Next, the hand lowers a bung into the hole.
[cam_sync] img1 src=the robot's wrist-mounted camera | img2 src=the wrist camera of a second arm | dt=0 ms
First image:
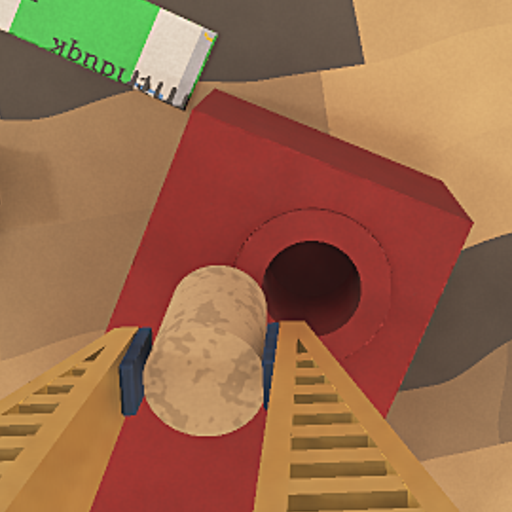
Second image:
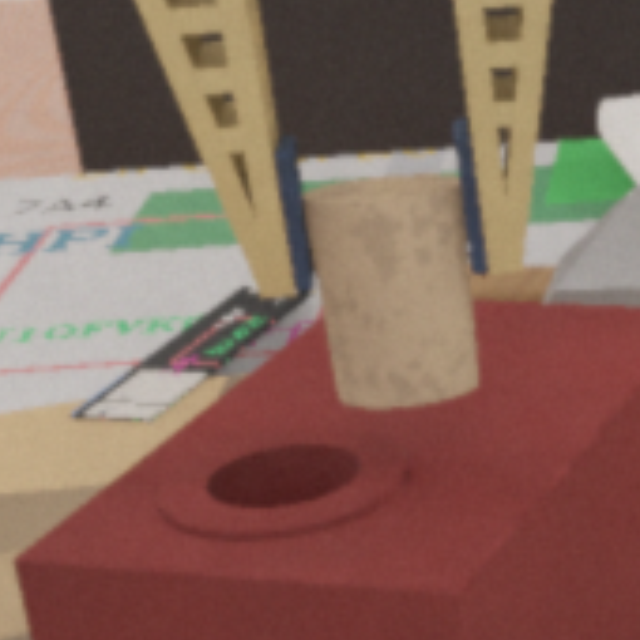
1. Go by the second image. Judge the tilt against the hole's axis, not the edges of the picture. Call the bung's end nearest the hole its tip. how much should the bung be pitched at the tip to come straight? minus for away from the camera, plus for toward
-8°
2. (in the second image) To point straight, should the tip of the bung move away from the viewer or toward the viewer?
away
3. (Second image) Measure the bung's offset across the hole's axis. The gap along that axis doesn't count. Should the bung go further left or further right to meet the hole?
left
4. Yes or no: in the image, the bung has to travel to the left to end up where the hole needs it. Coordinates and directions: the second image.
Yes
